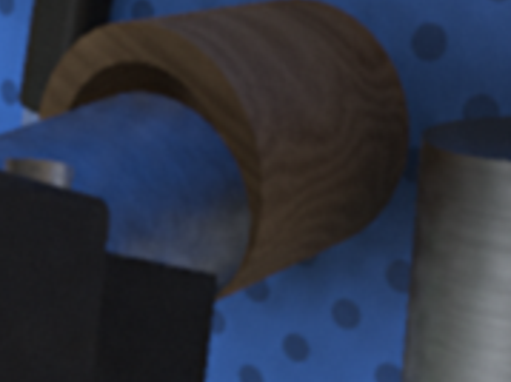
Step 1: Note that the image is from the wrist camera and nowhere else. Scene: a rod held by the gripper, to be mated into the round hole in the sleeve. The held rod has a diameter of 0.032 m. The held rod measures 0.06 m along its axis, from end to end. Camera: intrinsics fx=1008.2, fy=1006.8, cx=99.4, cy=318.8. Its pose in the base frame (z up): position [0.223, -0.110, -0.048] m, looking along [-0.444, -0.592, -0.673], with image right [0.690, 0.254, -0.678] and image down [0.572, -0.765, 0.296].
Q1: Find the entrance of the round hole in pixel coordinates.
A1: (139, 174)
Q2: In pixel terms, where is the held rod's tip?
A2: (147, 206)
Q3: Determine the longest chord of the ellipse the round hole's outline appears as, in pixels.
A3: 223 px
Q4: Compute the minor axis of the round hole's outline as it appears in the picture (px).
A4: 163 px
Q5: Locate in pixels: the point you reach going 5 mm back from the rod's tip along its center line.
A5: (128, 216)
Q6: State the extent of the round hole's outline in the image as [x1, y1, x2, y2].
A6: [60, 61, 228, 280]
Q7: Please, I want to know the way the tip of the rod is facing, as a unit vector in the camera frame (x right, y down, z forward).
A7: [0.57, -0.35, 0.75]
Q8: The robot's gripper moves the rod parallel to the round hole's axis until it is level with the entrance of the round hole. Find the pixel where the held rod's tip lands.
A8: (184, 194)
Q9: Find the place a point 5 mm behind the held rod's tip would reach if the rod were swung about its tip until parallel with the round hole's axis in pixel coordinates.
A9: (124, 214)
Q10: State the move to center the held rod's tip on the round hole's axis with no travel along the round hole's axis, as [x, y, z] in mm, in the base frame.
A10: [-8.6, -1.8, 0.0]
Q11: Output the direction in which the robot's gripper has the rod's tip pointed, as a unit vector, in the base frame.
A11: [-0.14, -0.03, -0.99]
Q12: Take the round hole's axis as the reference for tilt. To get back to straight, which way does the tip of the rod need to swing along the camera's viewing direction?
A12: Toward the camera
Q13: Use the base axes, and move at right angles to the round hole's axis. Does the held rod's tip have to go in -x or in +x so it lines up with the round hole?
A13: -x
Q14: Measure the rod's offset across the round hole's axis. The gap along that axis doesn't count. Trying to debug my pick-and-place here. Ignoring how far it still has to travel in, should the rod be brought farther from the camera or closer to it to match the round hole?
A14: Farther
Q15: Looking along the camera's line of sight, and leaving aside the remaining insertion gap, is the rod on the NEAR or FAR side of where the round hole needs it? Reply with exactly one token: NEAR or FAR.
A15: NEAR
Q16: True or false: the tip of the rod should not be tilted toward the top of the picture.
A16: True
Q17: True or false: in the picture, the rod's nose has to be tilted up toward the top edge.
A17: False
